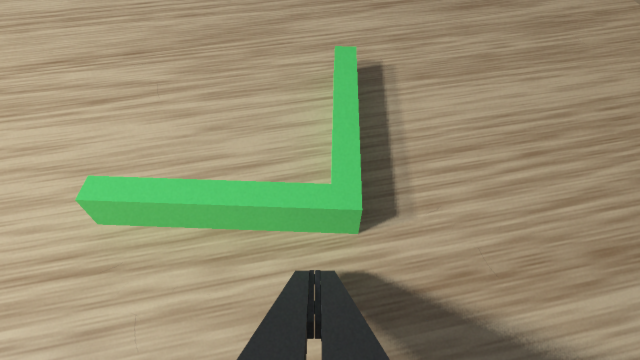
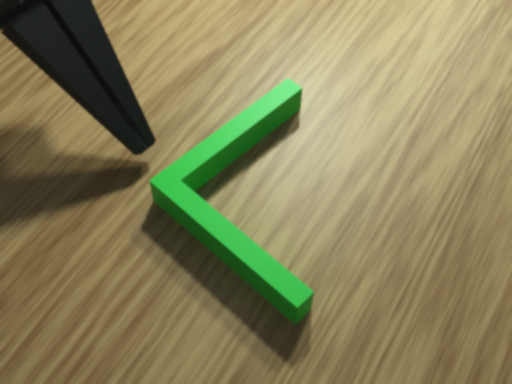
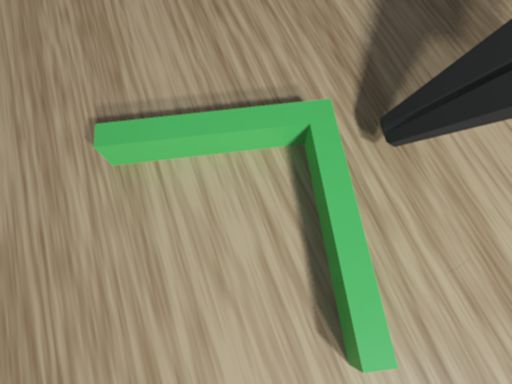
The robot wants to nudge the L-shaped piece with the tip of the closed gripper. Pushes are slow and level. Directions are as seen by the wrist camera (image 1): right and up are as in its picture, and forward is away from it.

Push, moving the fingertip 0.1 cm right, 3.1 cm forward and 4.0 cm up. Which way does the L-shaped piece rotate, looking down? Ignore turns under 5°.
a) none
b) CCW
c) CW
b

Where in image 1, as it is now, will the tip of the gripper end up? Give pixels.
[318, 184]

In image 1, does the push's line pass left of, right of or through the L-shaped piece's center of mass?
Right of it

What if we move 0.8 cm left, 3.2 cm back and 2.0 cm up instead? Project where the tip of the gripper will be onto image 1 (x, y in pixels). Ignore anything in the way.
[292, 244]

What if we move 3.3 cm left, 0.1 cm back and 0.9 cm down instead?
[239, 297]

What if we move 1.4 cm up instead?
[314, 246]

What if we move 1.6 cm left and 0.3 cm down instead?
[279, 284]
